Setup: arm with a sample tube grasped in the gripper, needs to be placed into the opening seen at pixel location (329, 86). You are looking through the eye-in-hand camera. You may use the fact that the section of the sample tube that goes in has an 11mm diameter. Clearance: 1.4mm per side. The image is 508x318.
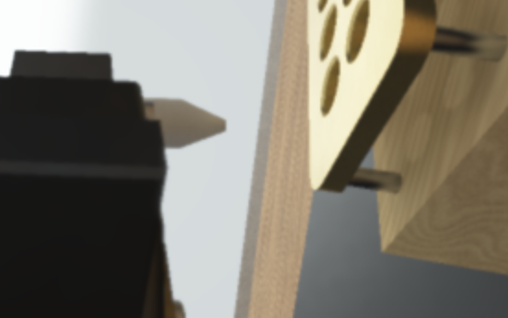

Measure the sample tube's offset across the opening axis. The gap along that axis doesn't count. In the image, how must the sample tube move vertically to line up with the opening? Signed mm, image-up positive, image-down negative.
+12 mm

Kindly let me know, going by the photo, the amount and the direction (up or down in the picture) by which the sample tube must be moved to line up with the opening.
Up, 12 mm

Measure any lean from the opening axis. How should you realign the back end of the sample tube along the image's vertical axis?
Tilt it up

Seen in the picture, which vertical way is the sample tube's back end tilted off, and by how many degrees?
Down, 6°

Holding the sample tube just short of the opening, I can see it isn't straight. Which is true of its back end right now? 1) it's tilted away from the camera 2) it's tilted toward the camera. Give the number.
2

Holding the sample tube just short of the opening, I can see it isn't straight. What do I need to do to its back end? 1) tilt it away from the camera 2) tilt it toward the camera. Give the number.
1

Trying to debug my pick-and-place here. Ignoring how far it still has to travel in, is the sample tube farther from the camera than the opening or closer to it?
Closer

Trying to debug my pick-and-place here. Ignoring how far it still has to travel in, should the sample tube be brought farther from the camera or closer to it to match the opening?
Farther

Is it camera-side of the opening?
Yes.
